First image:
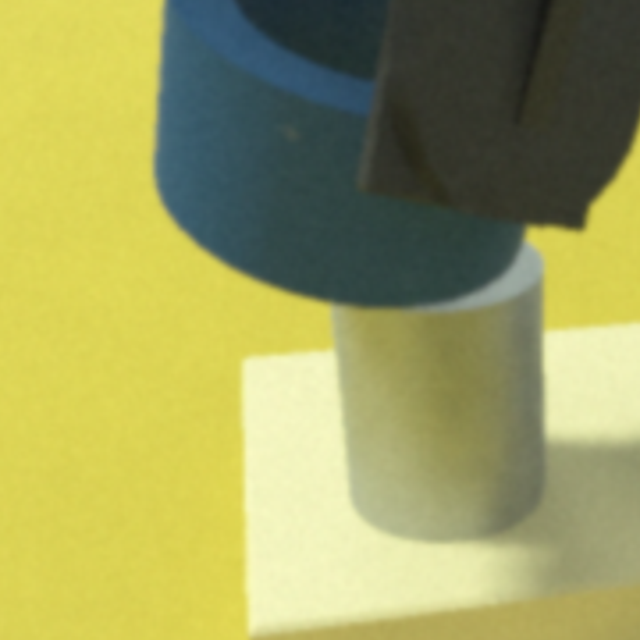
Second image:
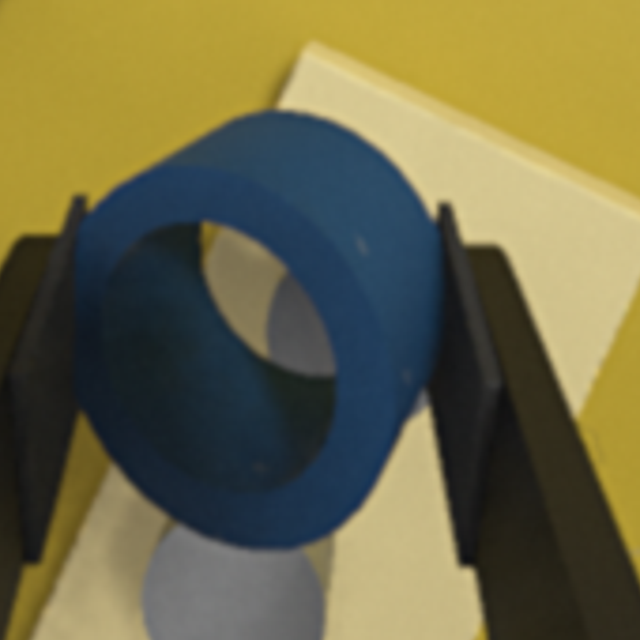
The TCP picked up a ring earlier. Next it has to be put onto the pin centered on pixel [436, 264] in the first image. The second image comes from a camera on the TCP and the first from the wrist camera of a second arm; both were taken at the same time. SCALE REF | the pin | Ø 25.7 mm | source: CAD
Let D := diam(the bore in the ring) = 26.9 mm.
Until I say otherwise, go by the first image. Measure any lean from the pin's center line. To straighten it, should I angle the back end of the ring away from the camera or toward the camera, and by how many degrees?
Away from the camera, 13 degrees
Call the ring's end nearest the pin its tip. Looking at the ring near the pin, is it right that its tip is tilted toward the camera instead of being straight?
No
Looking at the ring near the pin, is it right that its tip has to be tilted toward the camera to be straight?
Yes
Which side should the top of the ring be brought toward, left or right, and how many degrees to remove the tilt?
Left, 13°
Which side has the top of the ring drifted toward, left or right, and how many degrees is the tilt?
Right, 13°
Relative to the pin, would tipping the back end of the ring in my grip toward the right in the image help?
No
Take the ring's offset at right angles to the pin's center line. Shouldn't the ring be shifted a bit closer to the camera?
No
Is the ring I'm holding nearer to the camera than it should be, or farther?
It's nearer than it should be.
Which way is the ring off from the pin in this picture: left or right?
left
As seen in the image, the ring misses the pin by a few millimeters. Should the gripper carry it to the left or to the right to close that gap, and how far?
To the right, 9.4 mm
